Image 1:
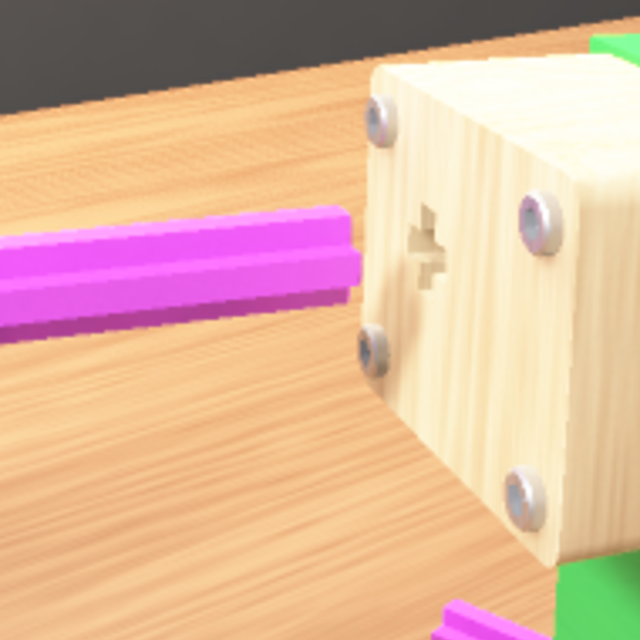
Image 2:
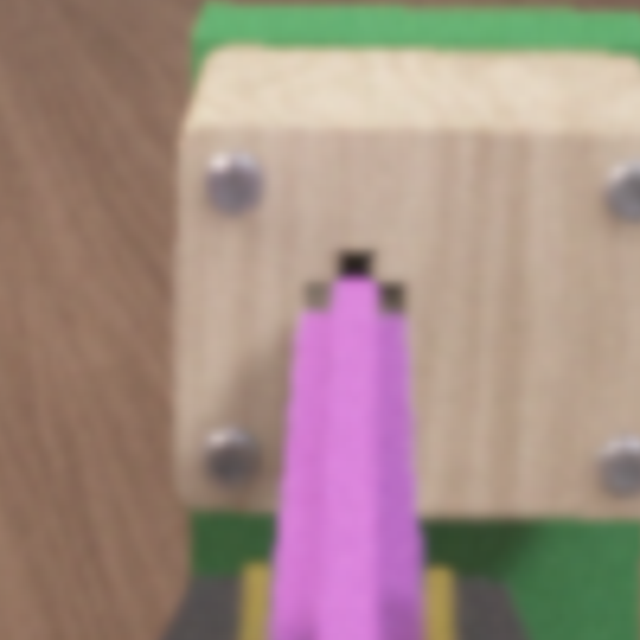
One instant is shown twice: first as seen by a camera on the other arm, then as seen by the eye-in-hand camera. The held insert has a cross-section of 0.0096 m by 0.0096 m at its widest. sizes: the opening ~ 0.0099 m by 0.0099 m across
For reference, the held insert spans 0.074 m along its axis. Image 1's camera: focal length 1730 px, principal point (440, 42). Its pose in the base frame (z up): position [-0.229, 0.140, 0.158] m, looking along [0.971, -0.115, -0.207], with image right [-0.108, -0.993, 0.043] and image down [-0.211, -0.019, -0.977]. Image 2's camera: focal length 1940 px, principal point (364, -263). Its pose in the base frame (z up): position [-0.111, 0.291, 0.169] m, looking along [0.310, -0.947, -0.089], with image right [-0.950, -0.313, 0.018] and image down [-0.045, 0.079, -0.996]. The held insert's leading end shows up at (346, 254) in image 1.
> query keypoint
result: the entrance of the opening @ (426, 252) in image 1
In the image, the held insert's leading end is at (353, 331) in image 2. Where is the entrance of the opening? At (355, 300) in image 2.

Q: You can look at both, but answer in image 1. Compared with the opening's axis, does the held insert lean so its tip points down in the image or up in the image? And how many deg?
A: 0°
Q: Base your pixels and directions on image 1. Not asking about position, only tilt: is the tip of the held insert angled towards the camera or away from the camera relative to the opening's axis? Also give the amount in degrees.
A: 0°
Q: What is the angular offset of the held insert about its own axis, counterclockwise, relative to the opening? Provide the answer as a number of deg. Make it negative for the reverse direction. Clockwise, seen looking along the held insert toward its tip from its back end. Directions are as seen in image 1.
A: 0
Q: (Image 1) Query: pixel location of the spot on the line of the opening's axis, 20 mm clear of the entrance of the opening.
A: (246, 271)
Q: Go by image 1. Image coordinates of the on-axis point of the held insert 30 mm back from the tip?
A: (58, 284)
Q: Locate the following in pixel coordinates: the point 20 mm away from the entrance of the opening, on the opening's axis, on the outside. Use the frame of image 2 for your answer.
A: (354, 389)
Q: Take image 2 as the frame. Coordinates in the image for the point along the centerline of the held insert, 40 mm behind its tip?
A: (349, 554)
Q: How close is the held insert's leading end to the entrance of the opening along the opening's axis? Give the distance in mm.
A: 9.1 mm
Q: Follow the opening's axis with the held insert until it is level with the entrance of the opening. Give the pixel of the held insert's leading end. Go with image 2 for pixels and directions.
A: (353, 294)
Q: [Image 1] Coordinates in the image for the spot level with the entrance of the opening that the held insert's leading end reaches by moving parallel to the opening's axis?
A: (426, 245)
